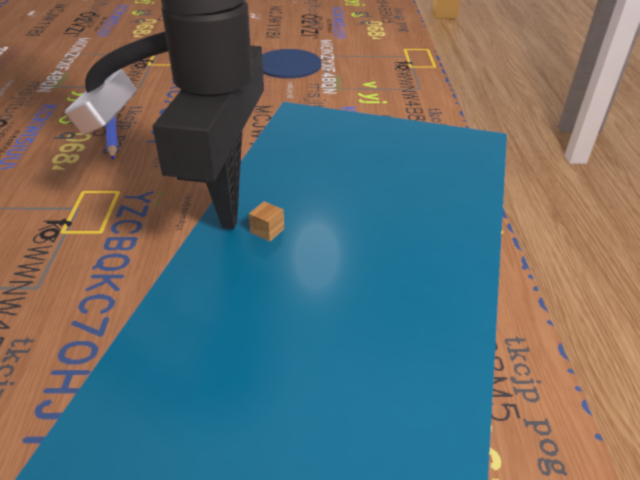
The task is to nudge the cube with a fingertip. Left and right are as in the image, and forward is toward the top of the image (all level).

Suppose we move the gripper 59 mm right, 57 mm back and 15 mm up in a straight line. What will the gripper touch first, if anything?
The cube
